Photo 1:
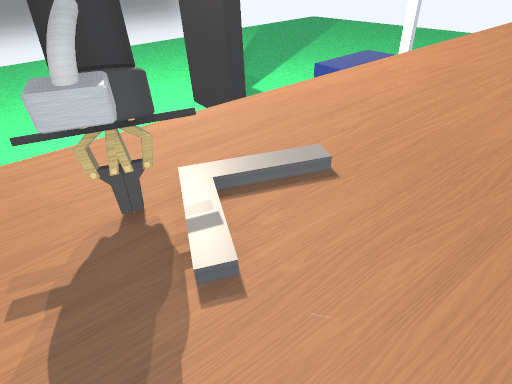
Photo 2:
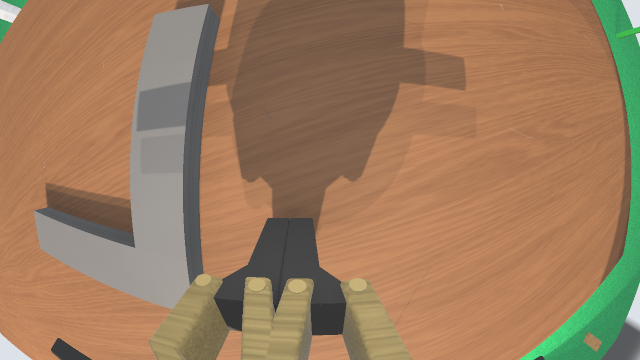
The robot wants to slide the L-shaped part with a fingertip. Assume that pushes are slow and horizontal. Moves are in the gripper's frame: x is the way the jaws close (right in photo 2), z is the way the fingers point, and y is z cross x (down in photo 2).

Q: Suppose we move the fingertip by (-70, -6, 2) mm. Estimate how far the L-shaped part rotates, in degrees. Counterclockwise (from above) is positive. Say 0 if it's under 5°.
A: 0
